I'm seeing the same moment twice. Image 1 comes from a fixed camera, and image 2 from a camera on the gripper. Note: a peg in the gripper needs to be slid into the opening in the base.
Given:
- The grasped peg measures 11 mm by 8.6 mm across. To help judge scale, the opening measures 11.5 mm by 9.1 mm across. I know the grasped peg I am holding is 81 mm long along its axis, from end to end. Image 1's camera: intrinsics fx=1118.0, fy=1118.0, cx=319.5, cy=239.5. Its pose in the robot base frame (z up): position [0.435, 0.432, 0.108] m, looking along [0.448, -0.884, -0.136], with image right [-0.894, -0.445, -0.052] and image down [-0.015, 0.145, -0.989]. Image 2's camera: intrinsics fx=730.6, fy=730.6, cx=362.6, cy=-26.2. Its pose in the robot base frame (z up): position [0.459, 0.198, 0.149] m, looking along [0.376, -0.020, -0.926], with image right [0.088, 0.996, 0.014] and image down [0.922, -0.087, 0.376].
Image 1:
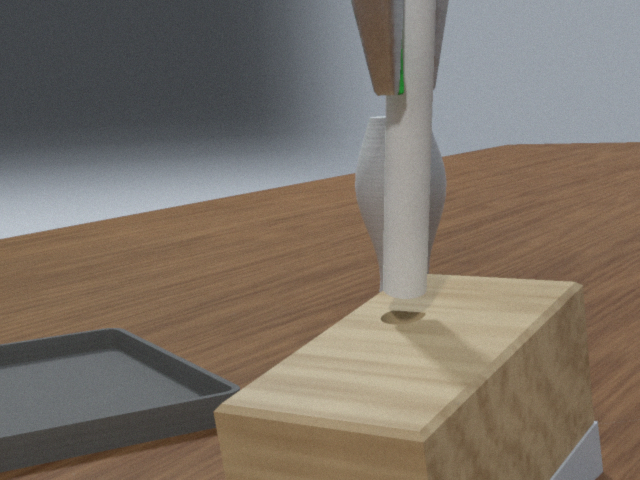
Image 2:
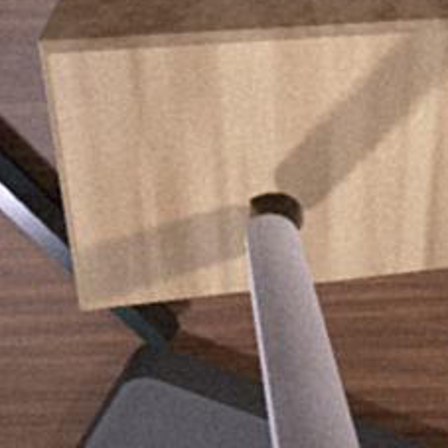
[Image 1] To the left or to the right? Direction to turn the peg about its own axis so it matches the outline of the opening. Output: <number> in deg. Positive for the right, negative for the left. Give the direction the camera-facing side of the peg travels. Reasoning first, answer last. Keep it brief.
Across its tip, its midline runs from (385, 284) to (424, 293)
Matched to the opening, that would run from (385, 283) to (424, 293)
So it's rolled about 1° to the right
Answer: -1
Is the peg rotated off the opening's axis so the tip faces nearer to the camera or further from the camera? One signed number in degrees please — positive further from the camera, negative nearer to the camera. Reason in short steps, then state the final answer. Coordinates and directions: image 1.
If it were straight, the peg would be seen about 71° from end-on
It's seen about 63° from end-on
Its tail end leans 71 - 63 = 8° nearer to the camera, so its tip points further from the camera
Answer: +8
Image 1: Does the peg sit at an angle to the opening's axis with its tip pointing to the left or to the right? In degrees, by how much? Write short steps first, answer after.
Tip at (404, 288)
50 mm back along its center line: (409, 96)
If it were straight, that would be at (379, 92)
The difference has a component of 28.3 px to the right
At about 4.25 px/mm, that's 28.3 / 4.25 = 6.7 mm
Its tail end leans asin(6.7 / 50) = 8° that way, so its tip points to the left
Answer: left, 8°
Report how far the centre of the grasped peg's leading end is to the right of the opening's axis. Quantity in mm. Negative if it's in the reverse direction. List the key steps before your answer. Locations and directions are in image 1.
Tip at (404, 288), opening at (403, 316)
Gap along the axis ≈ 7.0 mm
Pushed straight in, it lands at (408, 314)
Its miss has a component of 5.1 px to the right
Scale that way ≈ 3.97 px/mm
Offset = 5.1 / 3.97 = 1.3 mm
Answer: +1.3
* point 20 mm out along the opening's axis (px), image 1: (393, 240)
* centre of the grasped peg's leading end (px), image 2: (266, 246)
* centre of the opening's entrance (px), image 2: (270, 219)
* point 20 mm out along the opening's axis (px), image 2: (279, 314)
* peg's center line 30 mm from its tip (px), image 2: (292, 381)
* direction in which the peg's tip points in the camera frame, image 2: [-0.23, -0.19, 0.95]
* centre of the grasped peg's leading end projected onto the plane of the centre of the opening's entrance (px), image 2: (263, 216)
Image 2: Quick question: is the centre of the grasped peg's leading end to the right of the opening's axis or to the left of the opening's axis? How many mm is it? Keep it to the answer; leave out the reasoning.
left, 1.0 mm
